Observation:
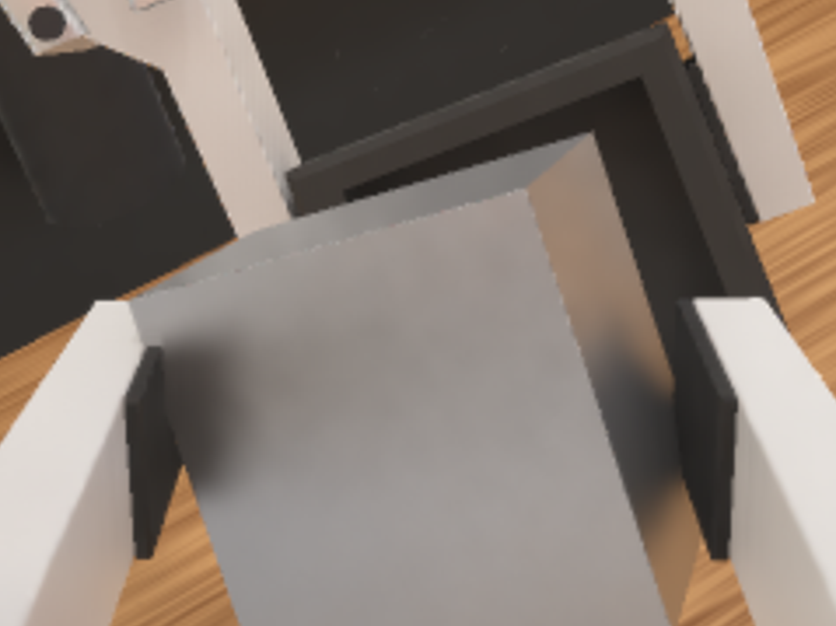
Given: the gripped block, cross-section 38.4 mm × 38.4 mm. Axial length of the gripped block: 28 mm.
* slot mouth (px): (547, 283)
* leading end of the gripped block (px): (473, 360)
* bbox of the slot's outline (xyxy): [342, 75, 761, 481]
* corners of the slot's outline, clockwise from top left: (342, 190), (641, 75), (761, 380), (458, 481)
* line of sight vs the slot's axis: 12.0 deg
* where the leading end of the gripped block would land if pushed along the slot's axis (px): (501, 297)
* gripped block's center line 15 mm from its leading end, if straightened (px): (456, 400)

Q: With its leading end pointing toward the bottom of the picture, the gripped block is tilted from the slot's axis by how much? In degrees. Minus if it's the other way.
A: -4.0

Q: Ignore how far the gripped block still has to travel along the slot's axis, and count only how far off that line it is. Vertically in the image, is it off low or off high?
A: Low

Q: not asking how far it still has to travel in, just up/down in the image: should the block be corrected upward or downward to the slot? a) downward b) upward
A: b

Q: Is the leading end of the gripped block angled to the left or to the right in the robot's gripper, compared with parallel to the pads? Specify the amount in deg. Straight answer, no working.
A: 17.4 deg right

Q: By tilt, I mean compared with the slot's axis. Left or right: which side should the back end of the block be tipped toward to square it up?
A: Right

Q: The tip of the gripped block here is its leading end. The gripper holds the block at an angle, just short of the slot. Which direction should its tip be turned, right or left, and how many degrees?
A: Left, 9.1 degrees

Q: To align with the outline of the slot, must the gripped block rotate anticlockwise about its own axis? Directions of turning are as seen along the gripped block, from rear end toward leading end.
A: yes

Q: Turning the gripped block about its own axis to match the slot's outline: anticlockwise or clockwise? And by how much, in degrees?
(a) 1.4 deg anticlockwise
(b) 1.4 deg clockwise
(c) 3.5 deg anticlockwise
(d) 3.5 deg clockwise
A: c

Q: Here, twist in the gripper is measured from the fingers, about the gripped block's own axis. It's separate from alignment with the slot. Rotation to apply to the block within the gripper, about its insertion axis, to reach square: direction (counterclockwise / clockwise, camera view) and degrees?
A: clockwise, 18.7°

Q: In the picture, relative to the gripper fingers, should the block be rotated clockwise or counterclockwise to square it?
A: It should be rotated clockwise.

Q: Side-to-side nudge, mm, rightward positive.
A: 6 mm
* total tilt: 10.0 deg
